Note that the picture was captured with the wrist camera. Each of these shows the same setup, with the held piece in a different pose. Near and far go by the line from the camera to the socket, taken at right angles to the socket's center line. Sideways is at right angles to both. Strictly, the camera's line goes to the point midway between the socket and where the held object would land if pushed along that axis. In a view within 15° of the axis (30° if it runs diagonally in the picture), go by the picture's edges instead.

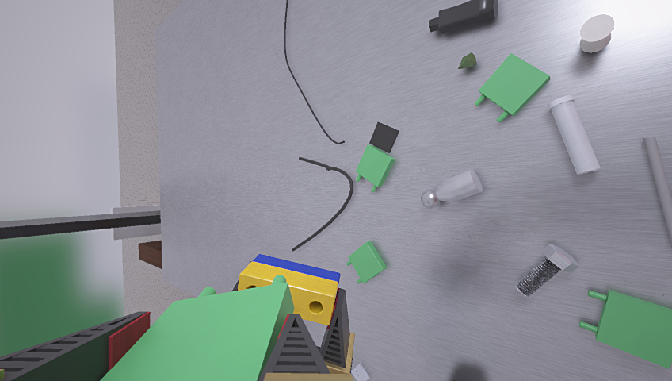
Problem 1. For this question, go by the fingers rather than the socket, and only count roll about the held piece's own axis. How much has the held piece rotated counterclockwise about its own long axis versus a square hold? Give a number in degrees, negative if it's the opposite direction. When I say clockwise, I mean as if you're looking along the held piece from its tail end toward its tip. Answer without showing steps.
11
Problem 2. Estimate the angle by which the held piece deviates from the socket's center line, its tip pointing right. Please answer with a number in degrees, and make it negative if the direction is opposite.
-7
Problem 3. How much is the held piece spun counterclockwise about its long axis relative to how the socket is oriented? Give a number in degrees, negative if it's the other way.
21
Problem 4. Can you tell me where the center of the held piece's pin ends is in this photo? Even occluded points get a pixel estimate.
(244, 286)
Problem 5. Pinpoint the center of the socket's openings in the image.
(284, 299)
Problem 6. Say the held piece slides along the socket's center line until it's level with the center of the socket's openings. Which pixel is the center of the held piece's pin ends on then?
(256, 272)

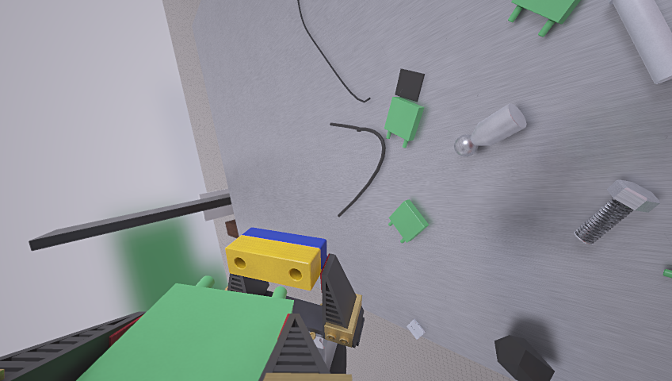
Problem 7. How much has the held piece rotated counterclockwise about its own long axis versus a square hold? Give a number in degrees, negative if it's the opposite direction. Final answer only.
-8
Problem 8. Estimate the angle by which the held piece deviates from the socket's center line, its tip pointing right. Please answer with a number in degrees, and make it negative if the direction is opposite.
-8
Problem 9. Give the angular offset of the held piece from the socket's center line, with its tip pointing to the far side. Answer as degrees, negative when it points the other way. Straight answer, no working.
17
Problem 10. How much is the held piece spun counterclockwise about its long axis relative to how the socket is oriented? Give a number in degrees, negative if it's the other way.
-8
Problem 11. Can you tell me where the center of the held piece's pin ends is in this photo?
(244, 286)
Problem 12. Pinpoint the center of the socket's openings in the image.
(266, 269)
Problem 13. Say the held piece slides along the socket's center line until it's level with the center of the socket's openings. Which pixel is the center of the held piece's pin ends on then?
(267, 261)

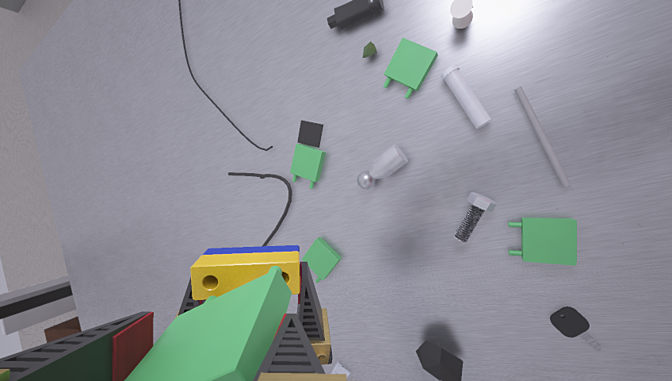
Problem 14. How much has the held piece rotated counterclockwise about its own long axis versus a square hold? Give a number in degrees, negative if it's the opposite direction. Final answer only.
28
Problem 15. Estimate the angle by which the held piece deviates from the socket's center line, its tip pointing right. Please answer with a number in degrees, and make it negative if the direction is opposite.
5
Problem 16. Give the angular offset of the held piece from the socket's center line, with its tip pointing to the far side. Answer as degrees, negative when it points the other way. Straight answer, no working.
-8
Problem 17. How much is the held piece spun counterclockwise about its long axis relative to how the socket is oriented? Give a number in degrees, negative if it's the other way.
28
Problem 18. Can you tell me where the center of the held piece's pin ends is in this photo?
(244, 286)
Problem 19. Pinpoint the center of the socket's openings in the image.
(246, 280)
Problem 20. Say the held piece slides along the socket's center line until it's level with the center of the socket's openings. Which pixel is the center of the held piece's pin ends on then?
(246, 280)

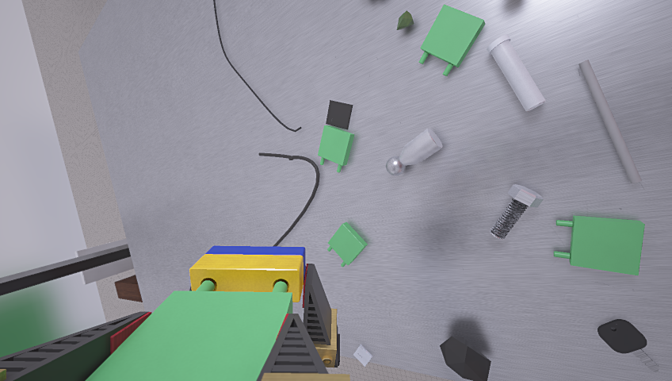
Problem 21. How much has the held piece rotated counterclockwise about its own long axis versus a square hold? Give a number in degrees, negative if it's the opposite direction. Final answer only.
0
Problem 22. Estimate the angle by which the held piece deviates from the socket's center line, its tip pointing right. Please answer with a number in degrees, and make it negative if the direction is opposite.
0
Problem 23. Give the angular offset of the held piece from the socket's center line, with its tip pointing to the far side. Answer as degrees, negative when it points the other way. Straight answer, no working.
0
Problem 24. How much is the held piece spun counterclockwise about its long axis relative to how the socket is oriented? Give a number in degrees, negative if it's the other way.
0
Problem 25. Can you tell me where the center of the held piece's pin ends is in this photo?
(244, 286)
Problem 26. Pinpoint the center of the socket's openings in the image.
(245, 285)
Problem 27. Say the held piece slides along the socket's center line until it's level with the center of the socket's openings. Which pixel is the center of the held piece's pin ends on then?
(245, 285)

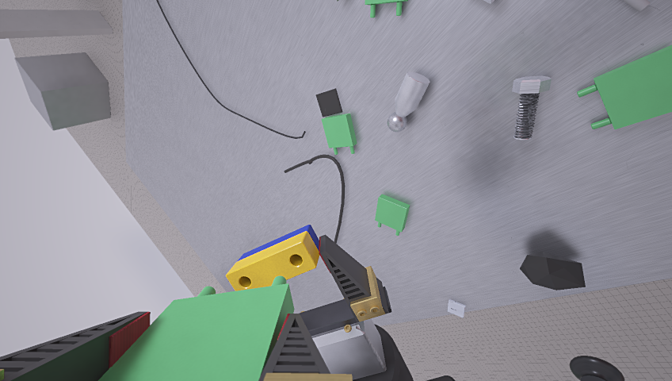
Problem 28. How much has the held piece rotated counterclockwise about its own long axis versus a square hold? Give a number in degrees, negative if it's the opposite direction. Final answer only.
10
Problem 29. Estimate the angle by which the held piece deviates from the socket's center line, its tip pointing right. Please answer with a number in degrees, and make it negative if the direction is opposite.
-2
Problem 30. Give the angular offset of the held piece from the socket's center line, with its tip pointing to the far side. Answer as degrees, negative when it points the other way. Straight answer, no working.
4
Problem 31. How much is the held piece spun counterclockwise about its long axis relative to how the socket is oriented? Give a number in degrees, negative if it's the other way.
-17
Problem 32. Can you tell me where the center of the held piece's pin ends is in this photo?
(244, 286)
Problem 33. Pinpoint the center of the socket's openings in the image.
(269, 271)
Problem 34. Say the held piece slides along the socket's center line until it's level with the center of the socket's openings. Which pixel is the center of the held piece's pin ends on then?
(262, 259)

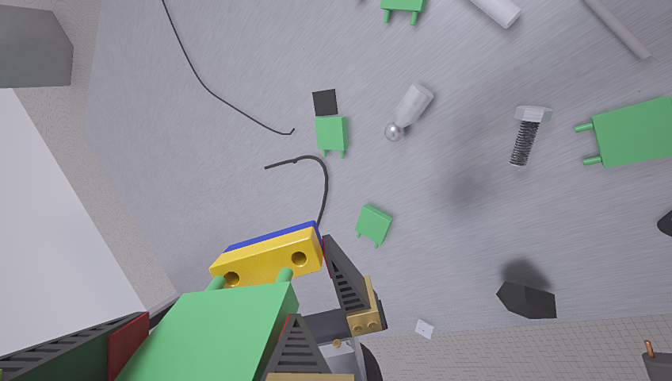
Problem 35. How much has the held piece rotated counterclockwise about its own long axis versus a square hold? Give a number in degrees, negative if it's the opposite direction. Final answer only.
15
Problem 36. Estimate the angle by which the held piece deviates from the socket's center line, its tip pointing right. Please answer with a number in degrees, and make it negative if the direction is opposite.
1
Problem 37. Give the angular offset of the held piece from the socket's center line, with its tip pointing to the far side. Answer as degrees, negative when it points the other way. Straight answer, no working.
-13
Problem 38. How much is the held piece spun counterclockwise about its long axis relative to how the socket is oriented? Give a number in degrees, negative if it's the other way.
-4
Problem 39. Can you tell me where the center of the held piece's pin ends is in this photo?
(253, 275)
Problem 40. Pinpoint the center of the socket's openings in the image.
(265, 269)
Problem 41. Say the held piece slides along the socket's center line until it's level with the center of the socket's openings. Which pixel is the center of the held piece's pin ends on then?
(255, 271)

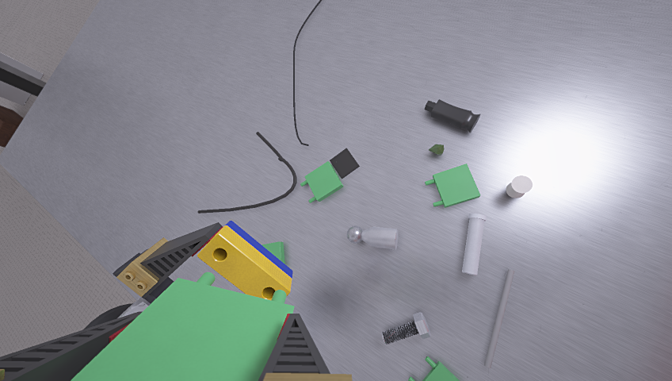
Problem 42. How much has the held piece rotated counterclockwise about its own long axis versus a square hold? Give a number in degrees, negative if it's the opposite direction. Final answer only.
-15
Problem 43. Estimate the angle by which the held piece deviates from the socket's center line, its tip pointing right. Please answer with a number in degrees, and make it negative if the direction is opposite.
4
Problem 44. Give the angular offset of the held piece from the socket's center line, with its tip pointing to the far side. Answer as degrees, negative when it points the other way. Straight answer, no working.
-5
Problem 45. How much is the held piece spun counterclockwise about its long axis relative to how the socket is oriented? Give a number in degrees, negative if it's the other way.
28
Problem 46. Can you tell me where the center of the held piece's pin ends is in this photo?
(244, 286)
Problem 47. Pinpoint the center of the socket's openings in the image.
(244, 274)
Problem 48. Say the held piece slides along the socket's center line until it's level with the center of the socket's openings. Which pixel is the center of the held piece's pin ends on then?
(253, 266)

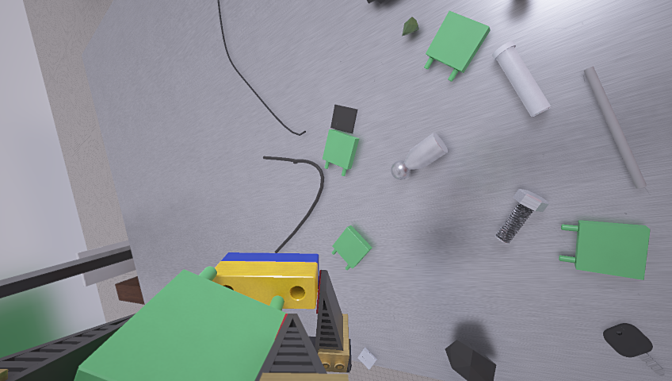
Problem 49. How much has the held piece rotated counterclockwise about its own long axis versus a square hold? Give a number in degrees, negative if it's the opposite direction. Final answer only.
-26
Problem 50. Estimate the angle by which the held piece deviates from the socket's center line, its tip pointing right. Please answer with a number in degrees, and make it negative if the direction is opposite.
0
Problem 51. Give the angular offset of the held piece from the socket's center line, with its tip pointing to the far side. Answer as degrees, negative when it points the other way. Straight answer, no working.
0
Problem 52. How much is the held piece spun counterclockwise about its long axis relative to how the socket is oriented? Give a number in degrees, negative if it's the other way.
-26
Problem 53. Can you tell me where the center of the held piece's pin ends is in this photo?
(245, 286)
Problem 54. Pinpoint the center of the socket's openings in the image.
(261, 292)
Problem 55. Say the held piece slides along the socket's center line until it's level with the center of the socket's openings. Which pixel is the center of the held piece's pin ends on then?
(246, 284)
